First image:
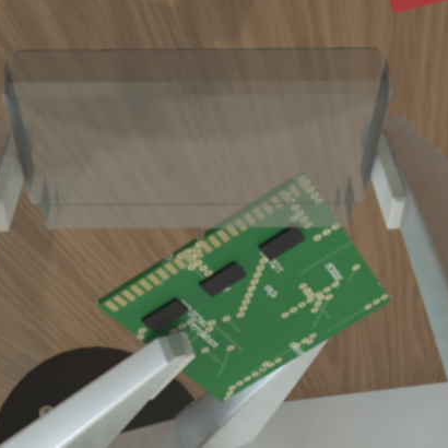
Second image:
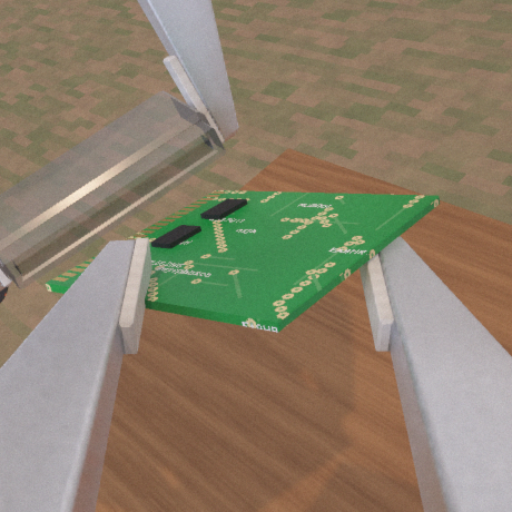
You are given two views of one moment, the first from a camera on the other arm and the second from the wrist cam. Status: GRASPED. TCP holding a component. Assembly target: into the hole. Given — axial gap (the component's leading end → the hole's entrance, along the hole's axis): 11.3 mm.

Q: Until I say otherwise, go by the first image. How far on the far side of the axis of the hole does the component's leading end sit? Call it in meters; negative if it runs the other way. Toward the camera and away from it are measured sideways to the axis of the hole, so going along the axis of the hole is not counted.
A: 0.0024
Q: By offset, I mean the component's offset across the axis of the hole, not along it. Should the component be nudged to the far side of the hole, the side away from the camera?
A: No
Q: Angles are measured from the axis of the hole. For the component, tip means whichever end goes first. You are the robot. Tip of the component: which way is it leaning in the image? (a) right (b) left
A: b
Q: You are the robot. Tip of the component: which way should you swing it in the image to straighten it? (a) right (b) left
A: a
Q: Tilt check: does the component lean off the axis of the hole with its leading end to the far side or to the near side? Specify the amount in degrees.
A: near side, 1°
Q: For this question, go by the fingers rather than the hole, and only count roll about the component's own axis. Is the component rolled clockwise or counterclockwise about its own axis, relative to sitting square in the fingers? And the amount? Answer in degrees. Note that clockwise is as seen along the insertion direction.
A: counterclockwise, 17°
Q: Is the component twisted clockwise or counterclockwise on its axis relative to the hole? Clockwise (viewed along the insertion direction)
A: clockwise
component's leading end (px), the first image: [198, 239]
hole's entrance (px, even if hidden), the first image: [197, 212]
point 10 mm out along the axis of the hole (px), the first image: [197, 245]
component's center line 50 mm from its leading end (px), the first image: [299, 345]
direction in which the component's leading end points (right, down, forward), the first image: [-0.48, -0.57, -0.66]
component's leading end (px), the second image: [139, 235]
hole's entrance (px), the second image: [117, 208]
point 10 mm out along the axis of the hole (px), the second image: [131, 224]
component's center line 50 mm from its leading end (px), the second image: [353, 253]
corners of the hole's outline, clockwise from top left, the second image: [15, 268], [209, 140], [215, 150], [23, 278]
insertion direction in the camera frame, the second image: [-0.40, -0.41, 0.82]
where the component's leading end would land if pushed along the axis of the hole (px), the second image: [123, 216]
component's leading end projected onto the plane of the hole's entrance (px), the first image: [197, 201]
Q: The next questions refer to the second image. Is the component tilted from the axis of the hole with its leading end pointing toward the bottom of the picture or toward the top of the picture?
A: down
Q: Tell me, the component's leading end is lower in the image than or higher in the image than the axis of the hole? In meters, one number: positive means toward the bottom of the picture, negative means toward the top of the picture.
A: 0.0021
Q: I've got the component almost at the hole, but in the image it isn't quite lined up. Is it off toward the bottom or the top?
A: bottom
